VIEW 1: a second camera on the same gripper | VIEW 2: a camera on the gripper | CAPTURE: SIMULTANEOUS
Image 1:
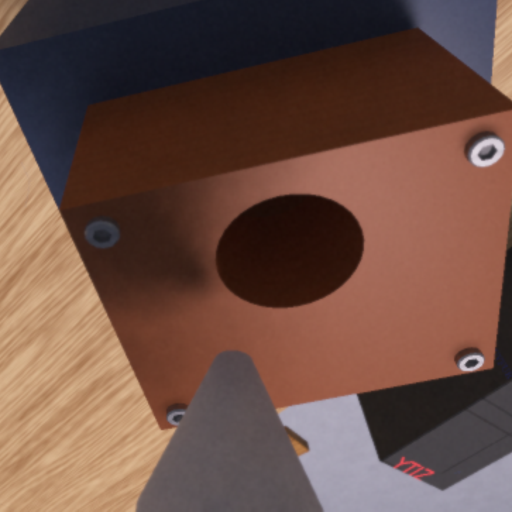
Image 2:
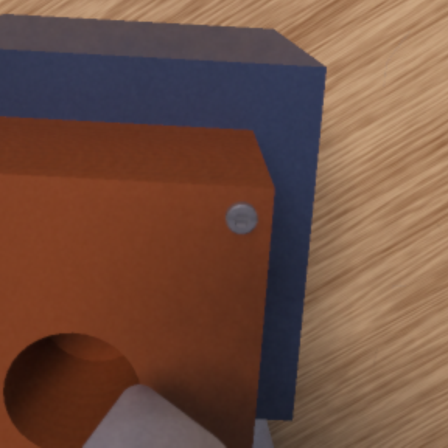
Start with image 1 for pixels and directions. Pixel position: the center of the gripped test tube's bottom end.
(233, 360)
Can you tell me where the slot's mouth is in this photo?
(289, 255)
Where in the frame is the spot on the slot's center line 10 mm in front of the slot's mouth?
(302, 297)
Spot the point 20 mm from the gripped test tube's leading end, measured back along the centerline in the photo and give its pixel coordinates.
(230, 494)
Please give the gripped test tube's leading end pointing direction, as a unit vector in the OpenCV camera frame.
[0.07, -0.64, 0.76]
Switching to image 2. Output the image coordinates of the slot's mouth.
(72, 395)
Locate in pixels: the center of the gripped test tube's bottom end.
(137, 402)
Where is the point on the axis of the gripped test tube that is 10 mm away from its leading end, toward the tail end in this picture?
(142, 444)
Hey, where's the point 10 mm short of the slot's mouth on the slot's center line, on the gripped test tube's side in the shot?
(60, 436)
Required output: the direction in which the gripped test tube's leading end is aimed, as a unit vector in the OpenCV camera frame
[-0.16, -0.08, 0.98]
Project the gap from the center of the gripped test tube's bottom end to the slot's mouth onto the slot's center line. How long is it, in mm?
12 mm
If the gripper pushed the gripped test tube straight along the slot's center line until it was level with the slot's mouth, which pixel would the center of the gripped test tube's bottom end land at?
(143, 355)
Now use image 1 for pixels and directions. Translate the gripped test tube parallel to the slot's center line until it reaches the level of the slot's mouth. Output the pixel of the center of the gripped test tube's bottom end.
(226, 305)
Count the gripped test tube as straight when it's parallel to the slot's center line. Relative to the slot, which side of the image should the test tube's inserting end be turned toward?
Left
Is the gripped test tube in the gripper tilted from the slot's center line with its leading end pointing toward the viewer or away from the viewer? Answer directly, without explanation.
toward
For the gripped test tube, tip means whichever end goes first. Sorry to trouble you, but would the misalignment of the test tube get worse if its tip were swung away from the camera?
No
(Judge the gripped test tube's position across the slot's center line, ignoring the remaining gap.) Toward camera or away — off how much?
9 mm away from the camera.
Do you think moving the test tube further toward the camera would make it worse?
No
